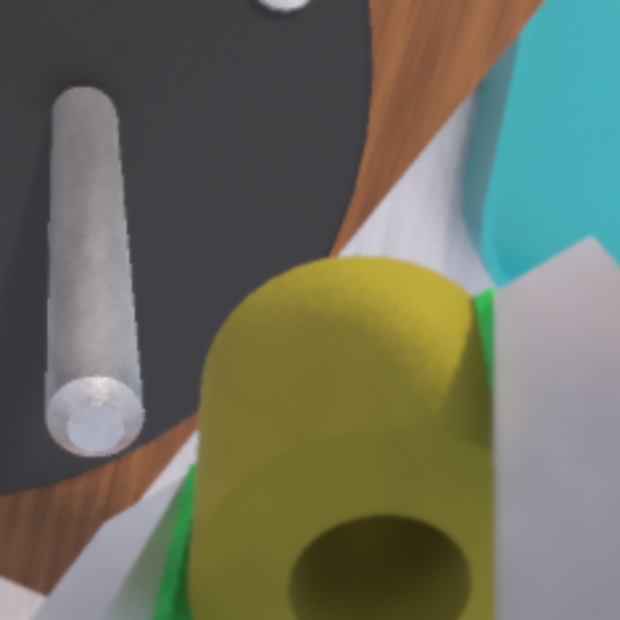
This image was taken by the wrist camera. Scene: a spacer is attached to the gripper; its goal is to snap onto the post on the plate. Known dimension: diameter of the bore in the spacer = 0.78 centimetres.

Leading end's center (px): (357, 393)
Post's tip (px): (95, 428)
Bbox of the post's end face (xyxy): [67, 405, 123, 451]
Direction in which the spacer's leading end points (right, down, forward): [-0.05, -0.54, 0.84]
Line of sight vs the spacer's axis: 32 degrees
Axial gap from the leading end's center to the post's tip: 15.5 mm
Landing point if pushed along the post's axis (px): (312, 259)
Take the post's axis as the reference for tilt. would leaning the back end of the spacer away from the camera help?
yes
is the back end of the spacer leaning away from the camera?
no
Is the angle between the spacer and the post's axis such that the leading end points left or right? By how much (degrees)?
7 degrees right
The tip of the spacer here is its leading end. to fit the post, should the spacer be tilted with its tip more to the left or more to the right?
left
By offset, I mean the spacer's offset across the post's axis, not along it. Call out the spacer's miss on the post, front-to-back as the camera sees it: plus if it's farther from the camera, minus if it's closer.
-9.7 mm
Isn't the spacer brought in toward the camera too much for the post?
Yes
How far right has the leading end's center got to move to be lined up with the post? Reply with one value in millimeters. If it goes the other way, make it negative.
-15.2
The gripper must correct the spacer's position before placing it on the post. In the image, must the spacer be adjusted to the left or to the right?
To the left
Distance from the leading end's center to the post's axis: 18.0 mm
